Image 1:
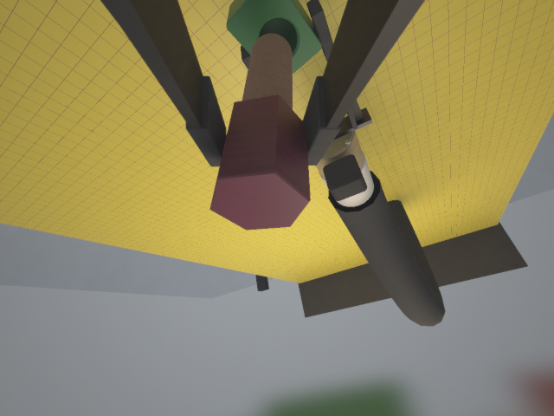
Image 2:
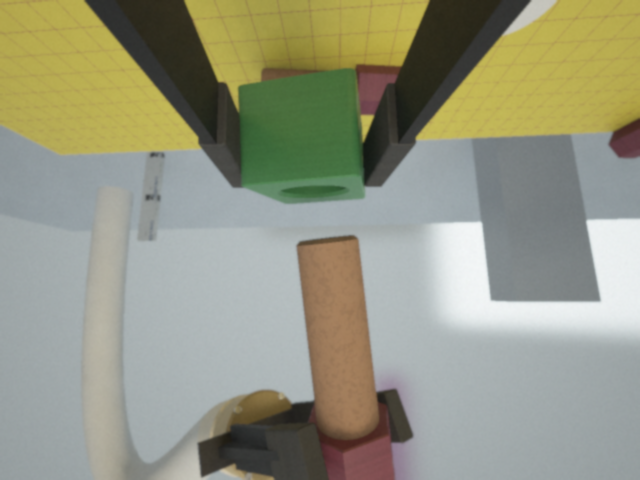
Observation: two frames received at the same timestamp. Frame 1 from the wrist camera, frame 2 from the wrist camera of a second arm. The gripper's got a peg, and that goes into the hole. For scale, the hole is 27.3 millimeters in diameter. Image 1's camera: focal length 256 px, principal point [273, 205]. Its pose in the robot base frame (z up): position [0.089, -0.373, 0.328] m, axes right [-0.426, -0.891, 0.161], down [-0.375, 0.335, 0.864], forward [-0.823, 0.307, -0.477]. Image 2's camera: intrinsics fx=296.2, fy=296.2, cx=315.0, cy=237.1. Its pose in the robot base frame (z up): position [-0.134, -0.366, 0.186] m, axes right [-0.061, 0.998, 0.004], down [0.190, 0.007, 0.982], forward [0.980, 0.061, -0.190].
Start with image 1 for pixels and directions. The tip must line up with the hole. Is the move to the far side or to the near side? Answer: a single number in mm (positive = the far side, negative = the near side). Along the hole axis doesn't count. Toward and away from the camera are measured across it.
0

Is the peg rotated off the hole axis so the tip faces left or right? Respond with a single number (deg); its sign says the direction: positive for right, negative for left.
4

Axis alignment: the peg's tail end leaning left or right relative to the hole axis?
left
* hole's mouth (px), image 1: [278, 41]
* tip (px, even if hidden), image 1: [271, 55]
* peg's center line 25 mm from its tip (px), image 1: [270, 74]
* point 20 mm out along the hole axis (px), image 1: [279, 54]
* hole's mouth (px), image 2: [313, 192]
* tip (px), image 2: [326, 238]
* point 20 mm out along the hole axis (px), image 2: [315, 240]
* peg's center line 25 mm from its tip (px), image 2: [333, 296]
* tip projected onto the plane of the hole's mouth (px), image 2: [324, 192]
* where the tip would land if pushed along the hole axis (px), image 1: [270, 42]
